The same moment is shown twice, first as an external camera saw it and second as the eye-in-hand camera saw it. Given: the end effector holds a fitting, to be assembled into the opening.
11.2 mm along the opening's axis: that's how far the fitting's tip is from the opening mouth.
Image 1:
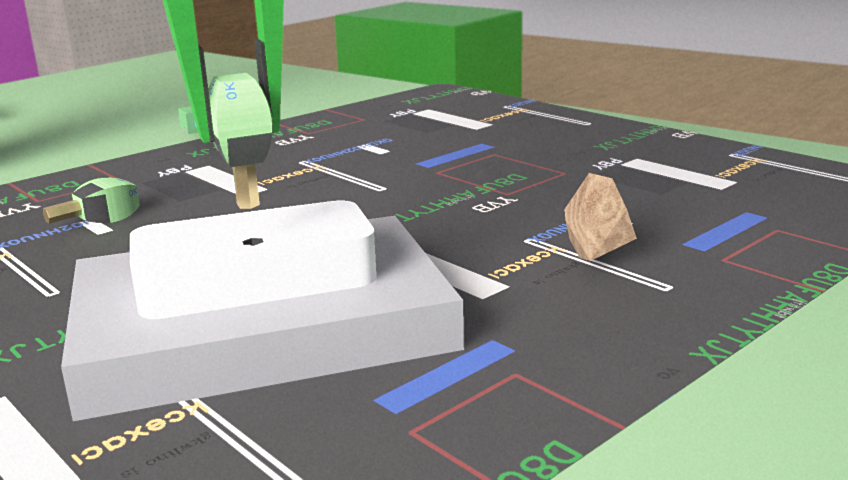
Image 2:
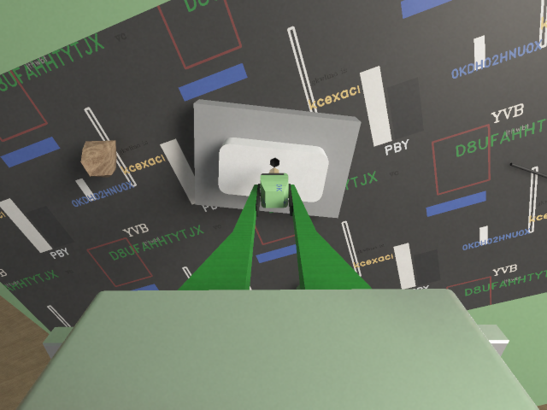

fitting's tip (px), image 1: (248, 204)
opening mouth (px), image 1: (252, 241)
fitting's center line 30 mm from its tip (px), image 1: (237, 110)
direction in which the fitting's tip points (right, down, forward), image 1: [0.03, 0.92, 0.38]
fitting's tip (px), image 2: (274, 172)
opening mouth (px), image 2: (274, 162)
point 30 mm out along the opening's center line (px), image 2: (275, 179)
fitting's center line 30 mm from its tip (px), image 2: (274, 192)
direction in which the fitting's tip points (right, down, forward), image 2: [0.00, -0.47, 0.88]
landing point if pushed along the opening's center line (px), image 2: (274, 166)
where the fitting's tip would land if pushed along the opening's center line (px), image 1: (252, 238)
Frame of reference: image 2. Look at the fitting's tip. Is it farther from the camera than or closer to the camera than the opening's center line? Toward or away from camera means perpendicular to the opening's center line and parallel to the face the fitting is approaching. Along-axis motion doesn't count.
farther
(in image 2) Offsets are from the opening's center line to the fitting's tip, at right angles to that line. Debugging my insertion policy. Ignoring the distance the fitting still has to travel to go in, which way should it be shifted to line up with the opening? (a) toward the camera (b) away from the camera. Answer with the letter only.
a
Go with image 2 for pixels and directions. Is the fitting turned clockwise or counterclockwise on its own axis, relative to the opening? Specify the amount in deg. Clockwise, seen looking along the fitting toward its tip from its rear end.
counterclockwise, 7°
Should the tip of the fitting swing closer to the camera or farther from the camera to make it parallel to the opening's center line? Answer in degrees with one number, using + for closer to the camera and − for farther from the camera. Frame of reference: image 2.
0
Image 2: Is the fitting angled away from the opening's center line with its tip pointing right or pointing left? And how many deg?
0°
